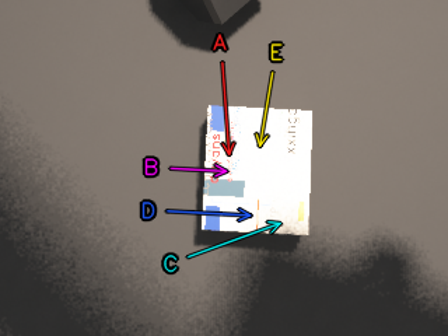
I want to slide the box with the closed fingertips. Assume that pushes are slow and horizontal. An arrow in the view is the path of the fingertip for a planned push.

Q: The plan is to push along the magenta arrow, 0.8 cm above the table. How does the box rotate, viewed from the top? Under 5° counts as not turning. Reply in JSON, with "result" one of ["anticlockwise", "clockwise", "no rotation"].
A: {"result": "no rotation"}
